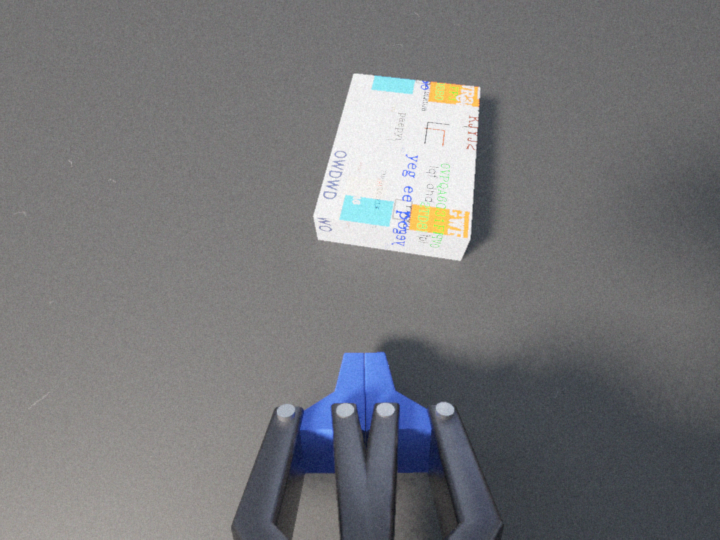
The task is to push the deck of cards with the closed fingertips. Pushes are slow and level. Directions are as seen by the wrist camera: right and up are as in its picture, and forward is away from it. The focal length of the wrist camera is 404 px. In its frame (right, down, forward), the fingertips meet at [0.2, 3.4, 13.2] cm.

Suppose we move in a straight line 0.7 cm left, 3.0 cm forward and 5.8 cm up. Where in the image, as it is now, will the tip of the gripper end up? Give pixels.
[347, 209]

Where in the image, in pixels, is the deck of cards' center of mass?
[403, 159]

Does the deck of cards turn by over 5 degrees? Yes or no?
Yes
